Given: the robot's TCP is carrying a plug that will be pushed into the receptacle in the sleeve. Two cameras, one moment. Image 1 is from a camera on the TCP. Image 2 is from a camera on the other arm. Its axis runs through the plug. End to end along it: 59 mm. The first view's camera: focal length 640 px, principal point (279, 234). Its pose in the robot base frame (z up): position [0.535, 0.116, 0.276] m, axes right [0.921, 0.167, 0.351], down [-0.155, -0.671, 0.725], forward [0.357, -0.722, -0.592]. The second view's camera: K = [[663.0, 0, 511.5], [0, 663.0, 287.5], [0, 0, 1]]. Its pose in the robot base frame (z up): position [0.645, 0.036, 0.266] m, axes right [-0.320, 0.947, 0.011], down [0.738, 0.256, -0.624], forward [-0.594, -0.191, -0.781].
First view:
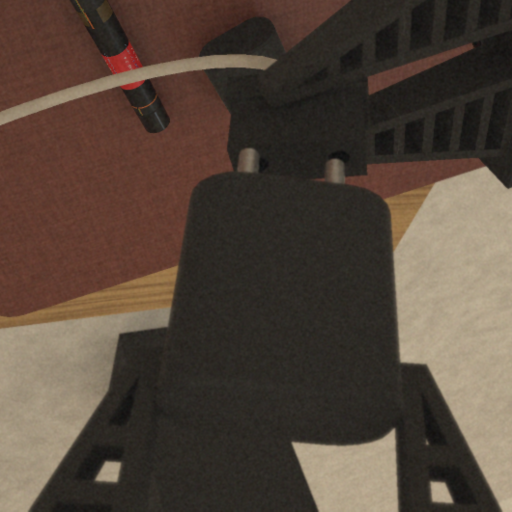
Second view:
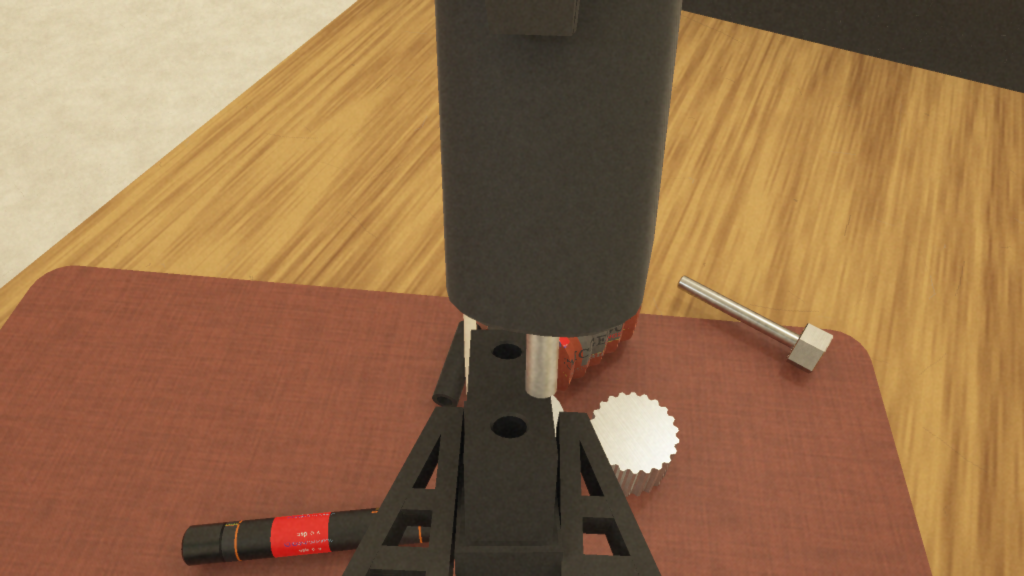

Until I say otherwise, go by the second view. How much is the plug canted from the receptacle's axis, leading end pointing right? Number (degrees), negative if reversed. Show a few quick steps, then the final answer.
Leading end at (554, 354)
30 mm back along its center line: (563, 161)
If it were straight, that would be at (566, 162)
The difference has a component of 2.2 px left
At about 7.73 px/mm, that's 2.2 / 7.73 = 0.3 mm
Its rear end leans asin(0.3 / 30) = 1° that way, so its leading end points right
So: 1
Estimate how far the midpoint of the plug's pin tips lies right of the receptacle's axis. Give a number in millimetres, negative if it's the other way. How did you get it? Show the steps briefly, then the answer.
Leading end at (554, 354), receptacle at (508, 384)
Gap along the axis ≈ 5.2 mm
Pushed straight in, it lands at (552, 382)
Its miss has a component of 44.2 px right
Scale that way ≈ 6.48 px/mm
Offset = 44.2 / 6.48 = 6.8 mm
So: 6.8
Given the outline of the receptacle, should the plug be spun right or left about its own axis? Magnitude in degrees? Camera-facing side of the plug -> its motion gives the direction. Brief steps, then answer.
Across its leading end, its midline runs from (541, 352) to (568, 356)
Matched to the receptacle, that would run from (540, 354) to (568, 354)
So it's rolled about 16° left
So: Right, 16°
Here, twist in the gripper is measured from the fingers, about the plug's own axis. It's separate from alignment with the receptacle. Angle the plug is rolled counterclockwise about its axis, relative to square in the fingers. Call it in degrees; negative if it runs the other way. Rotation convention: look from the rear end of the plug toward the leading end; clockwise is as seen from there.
-5
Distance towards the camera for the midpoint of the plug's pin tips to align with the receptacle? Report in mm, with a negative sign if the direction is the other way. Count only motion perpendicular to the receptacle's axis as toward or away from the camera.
0.8
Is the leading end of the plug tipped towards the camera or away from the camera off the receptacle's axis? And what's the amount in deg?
Towards, 1°
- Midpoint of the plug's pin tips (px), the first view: (292, 158)
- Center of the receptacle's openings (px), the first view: (298, 162)
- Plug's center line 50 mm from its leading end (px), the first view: (280, 369)
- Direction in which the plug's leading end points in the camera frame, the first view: [0.05, -0.81, 0.59]
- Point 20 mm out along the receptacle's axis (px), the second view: (510, 268)
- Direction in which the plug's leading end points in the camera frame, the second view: [-0.01, 0.89, 0.46]
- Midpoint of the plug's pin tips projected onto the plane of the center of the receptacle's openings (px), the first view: (292, 141)
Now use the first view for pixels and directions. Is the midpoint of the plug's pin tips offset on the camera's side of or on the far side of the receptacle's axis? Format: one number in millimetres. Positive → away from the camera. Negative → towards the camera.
-6.7
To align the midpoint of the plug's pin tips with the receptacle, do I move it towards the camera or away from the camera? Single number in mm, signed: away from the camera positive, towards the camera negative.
6.7
